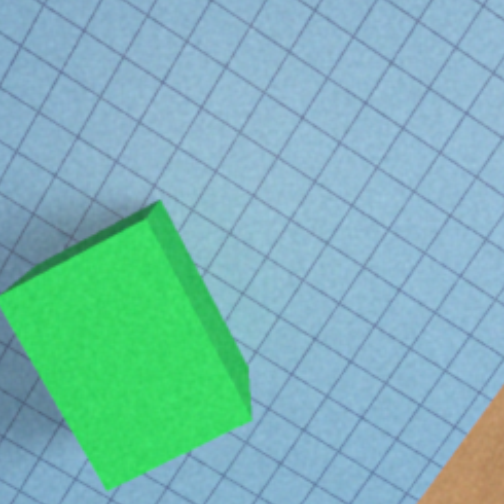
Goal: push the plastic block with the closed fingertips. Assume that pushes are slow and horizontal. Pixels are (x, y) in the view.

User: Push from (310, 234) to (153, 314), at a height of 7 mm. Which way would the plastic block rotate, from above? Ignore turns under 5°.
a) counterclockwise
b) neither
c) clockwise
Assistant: b
